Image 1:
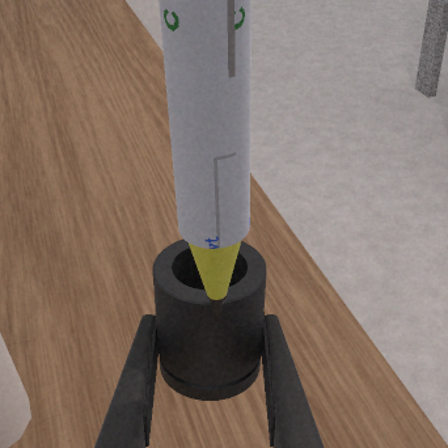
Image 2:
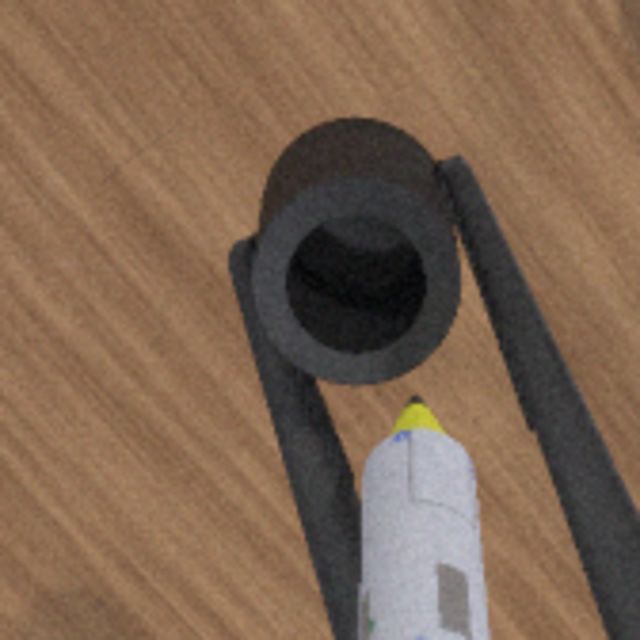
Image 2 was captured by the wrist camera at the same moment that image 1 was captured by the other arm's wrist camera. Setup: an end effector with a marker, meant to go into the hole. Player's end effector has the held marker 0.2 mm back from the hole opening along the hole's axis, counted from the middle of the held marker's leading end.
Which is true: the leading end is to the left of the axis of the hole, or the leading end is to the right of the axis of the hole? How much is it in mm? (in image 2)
Right, 7.2 mm
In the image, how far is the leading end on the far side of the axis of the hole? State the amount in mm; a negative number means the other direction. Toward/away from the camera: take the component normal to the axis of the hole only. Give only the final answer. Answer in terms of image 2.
+15.6
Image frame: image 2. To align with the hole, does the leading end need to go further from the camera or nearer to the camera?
Nearer
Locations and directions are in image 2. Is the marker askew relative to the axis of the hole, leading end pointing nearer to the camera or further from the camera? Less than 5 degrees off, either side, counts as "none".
none
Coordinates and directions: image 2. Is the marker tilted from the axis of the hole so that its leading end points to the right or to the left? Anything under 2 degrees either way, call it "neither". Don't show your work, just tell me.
neither
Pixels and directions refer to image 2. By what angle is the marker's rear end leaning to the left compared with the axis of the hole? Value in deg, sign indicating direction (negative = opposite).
+1
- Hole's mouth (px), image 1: (209, 266)
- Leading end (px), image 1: (217, 312)
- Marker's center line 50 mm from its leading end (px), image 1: (209, 99)
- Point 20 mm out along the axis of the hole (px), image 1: (209, 193)
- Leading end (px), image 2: (415, 399)
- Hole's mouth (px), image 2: (356, 285)
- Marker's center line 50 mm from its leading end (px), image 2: (422, 587)
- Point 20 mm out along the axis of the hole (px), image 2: (356, 336)
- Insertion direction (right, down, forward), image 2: [-0.02, -0.53, 0.84]
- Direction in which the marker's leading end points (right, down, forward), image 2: [-0.01, -0.59, 0.81]
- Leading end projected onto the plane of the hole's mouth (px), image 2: (415, 398)
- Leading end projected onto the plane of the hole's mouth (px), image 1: (217, 313)
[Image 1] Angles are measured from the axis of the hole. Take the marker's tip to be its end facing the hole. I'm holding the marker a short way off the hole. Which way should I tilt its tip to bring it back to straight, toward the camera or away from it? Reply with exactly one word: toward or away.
toward
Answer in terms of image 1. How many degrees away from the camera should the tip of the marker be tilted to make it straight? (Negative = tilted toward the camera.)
-4°
